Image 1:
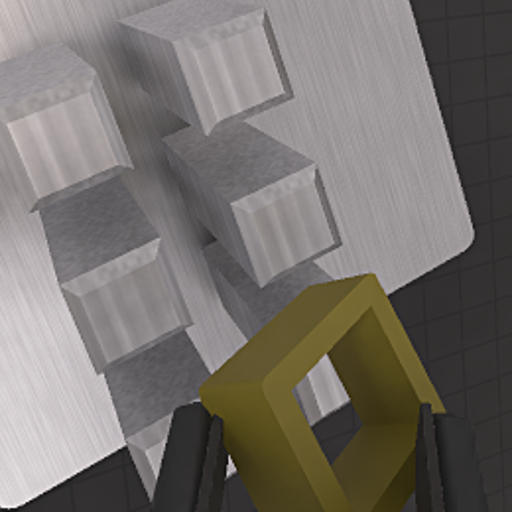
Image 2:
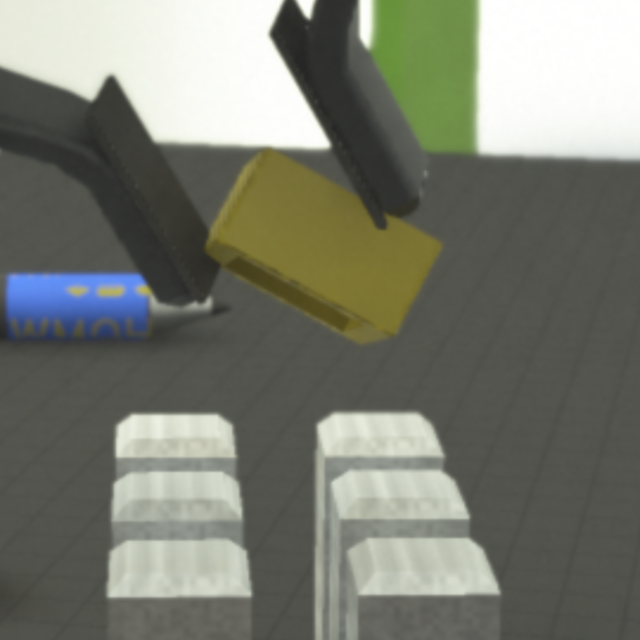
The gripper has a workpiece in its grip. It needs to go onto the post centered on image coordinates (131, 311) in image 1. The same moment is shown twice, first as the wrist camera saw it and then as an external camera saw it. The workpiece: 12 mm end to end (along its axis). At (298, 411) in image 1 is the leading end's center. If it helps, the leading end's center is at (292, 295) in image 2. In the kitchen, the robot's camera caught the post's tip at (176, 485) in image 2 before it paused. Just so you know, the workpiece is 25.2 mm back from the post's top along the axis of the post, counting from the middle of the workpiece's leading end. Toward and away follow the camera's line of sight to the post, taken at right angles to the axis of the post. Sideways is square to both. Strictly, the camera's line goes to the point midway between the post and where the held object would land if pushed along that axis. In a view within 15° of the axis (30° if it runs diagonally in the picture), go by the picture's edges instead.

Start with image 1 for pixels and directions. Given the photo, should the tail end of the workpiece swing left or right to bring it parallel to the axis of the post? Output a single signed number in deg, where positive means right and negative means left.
-31

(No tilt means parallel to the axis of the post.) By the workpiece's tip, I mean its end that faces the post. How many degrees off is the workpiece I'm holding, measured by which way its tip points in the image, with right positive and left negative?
-31°

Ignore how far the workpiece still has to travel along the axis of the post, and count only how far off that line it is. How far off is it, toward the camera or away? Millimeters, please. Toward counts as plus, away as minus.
-11.5 mm

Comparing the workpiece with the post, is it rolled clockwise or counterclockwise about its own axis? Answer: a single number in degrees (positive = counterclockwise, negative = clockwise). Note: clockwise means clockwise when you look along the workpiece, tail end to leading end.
+1

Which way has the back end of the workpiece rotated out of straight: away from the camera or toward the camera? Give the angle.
Toward the camera, 14°

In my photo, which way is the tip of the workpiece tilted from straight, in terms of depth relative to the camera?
Away from the camera
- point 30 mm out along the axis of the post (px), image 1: (183, 425)
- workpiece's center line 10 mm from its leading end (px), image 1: (356, 408)
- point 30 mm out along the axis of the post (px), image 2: (175, 237)
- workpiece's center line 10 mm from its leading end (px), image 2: (333, 217)
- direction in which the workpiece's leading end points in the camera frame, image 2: [-0.47, 0.88, -0.06]
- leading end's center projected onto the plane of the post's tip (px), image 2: (290, 509)
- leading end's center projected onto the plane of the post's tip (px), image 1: (235, 324)

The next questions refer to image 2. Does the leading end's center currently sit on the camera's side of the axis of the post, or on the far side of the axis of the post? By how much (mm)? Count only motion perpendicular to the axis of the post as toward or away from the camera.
9.3 mm to the camera's side

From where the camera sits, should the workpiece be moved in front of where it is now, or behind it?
behind

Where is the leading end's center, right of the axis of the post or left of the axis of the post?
right

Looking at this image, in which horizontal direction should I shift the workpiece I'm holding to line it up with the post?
To the left.
